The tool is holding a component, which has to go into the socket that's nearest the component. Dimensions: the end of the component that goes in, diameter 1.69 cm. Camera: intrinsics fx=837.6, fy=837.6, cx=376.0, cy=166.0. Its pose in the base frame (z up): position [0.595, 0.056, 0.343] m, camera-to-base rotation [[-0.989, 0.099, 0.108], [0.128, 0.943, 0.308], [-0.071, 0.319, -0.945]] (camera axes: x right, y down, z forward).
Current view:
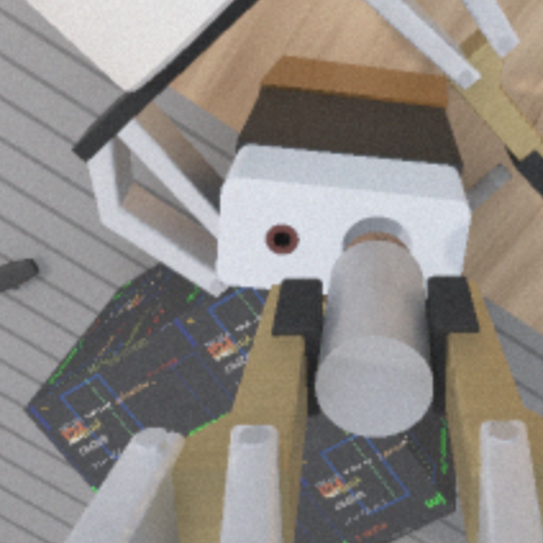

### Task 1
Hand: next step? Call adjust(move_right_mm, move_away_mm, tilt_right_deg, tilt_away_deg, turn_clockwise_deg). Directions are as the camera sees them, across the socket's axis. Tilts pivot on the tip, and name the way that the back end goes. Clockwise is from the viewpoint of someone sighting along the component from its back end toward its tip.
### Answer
adjust(0.1, 4.9, 1, 0, 0)

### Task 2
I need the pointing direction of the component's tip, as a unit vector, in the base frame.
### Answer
[0.06, -0.02, -1.00]

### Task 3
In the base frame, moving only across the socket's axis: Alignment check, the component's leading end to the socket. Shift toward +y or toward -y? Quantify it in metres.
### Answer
+y, 0.0049 m

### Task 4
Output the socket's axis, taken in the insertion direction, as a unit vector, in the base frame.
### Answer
[0.08, -0.02, -1.00]
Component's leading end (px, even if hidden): (377, 262)
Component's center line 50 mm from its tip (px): (374, 380)
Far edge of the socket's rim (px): (377, 281)
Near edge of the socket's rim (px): (376, 216)
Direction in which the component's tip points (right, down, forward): [0.01, -0.33, 0.94]
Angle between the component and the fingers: 2°
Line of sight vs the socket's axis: 25°
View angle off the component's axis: 26°
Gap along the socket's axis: 0.0181 m
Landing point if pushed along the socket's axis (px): (376, 232)
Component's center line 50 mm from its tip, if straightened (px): (380, 379)
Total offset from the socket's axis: 0.0049 m
